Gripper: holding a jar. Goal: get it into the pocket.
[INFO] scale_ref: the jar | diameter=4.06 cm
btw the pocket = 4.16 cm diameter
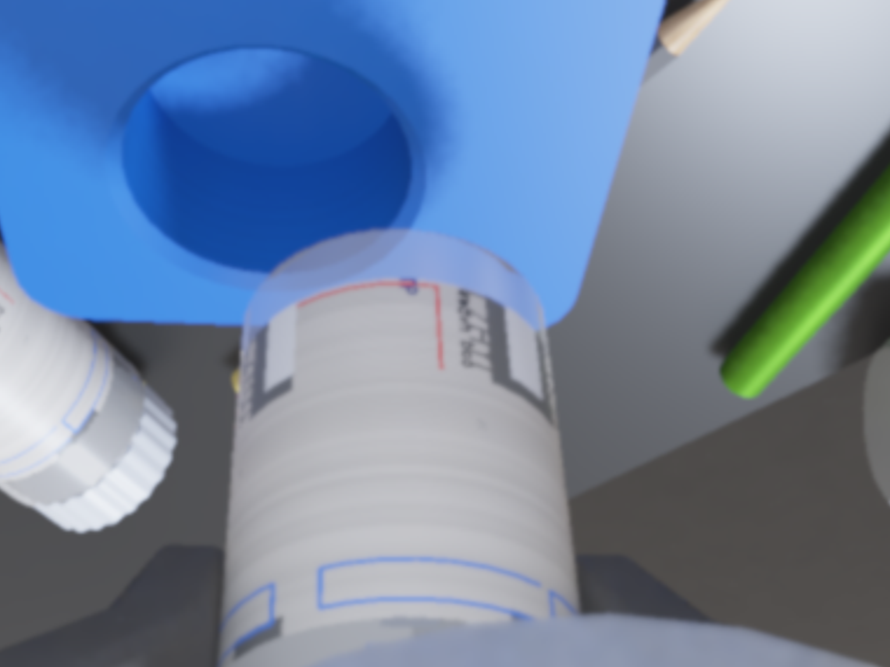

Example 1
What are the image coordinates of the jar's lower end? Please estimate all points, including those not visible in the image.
(393, 328)
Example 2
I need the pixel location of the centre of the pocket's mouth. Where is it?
(267, 182)
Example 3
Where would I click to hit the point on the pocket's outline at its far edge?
(270, 283)
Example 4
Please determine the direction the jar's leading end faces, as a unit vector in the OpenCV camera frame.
[0.00, -0.81, 0.58]
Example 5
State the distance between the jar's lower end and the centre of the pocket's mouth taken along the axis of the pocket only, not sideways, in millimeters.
22.3 mm
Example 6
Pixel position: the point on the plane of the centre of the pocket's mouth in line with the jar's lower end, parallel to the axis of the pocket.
(391, 214)
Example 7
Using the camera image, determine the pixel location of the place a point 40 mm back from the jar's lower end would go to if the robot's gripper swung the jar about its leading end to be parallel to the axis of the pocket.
(399, 587)
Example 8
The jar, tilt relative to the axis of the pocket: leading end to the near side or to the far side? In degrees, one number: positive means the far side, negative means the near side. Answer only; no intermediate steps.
0
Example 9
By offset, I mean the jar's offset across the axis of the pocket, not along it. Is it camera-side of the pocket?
No.
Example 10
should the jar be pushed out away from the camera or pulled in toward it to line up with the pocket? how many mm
pulled in toward the camera, 5.5 mm
